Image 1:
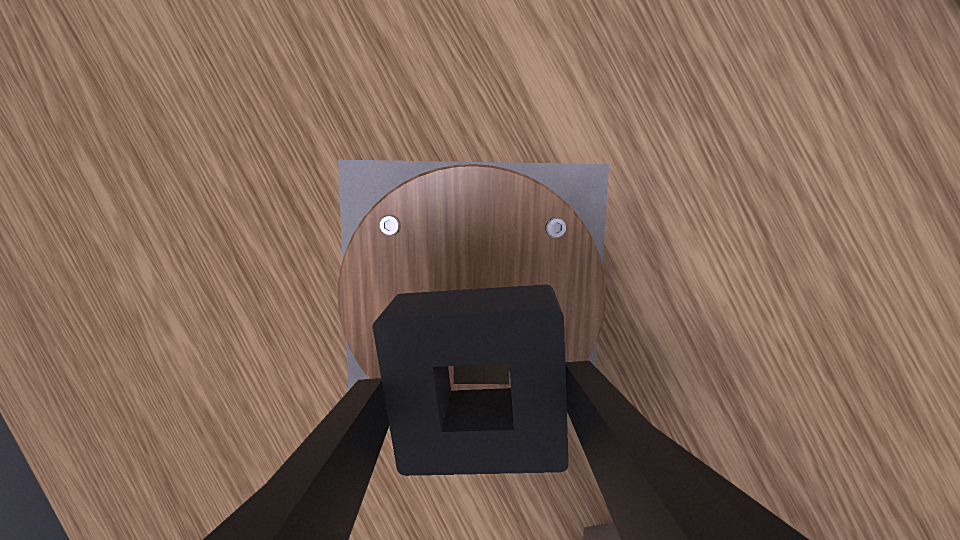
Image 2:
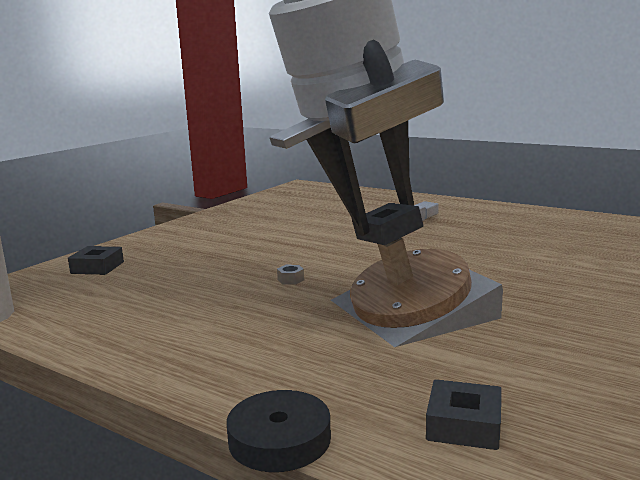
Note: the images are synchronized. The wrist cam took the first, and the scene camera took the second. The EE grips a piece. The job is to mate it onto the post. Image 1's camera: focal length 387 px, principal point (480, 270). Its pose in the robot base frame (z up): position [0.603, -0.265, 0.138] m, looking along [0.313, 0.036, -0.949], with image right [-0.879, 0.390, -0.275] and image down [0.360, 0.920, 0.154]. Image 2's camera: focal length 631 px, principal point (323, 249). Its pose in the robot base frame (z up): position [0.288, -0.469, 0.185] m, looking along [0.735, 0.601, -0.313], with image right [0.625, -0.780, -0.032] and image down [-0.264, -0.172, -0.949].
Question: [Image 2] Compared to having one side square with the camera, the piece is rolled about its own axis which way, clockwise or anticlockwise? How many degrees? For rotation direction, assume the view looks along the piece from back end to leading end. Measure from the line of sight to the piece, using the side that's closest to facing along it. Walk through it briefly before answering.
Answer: Across its leading end, its midline runs from (369, 242) to (409, 223)
Square to the camera, that would run from (365, 239) to (414, 226)
So it's rolled about 33° anticlockwise
Final answer: Anticlockwise, 33°
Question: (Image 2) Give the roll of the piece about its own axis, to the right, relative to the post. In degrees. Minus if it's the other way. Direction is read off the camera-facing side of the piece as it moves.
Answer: 6
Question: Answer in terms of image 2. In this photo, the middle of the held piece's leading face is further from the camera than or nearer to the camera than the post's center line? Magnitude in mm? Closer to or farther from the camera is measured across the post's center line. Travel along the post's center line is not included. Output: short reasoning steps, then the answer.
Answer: Image 2: leading end at (389, 232), post at (389, 240)
Image 1: leading end at (479, 361), post at (481, 357)
Let g be the gap along the axis, d the offset away from image 2's camera, and s the offset to the right in image 2
s ≈ 1.3 mm
In image 2 it looks 4.9 mm out along the axis: 0.9 g + 0.43 d = 4.9
In image 1 it looks 0.8 mm out along the axis: 0.38 g + 0.81 d - 0.46 s = 0.8
Solving: g = 6.0 mm, d = -1.1 mm
Final answer: Nearer, 1.1 mm
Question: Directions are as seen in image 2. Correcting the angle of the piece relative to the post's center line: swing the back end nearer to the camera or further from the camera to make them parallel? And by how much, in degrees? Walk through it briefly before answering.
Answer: Leading end at (389, 232)
10 mm back along its center line: (386, 219)
If it were straight, that would be at (386, 220)
The difference has a component of 0.7 px further from the camera
At about 0.59 px/mm, that's 0.7 / 0.59 = 1.2 mm
Its back end leans asin(1.2 / 10) = 7° that way, so its leading end points nearer to the camera
Final answer: Nearer, 7°
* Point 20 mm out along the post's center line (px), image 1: (483, 398)
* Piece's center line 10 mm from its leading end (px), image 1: (475, 386)
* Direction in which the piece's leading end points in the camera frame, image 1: [0.06, -0.26, 0.96]
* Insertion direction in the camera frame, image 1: [-0.01, -0.16, 0.99]
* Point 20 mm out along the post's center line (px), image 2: (382, 214)
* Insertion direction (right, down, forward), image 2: [0.29, 0.86, 0.42]
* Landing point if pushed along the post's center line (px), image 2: (391, 240)
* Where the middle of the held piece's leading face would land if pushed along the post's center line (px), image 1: (478, 351)
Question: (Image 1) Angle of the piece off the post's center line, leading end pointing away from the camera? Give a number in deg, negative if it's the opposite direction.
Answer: -6
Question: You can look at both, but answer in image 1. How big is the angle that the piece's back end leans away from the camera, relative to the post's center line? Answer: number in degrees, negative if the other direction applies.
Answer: 6
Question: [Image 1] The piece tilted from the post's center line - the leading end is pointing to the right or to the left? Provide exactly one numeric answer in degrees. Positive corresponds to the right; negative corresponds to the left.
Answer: 4
